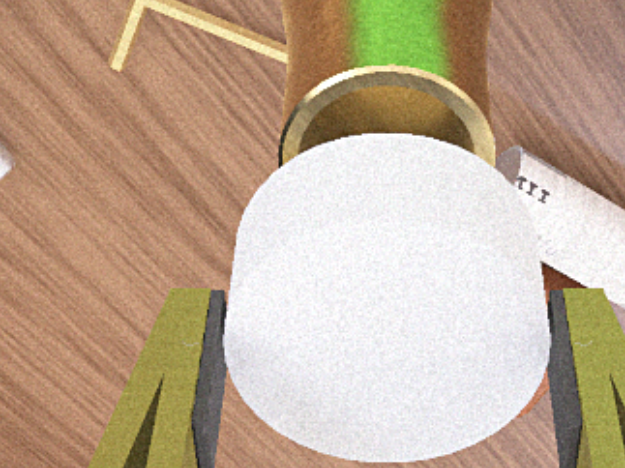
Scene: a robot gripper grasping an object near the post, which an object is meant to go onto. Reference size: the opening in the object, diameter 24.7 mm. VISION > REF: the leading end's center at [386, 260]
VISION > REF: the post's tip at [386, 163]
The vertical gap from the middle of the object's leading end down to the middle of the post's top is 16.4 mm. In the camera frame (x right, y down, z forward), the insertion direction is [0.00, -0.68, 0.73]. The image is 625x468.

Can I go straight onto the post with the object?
Yes. It's lined up and straight, so push it straight on.
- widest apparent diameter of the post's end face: 209 px
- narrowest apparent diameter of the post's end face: 174 px
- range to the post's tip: 14.4 cm
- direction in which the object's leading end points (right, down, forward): [0.00, -0.68, 0.73]
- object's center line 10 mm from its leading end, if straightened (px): [386, 327]
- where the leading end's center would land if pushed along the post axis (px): [386, 164]
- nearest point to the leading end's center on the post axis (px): [386, 259]
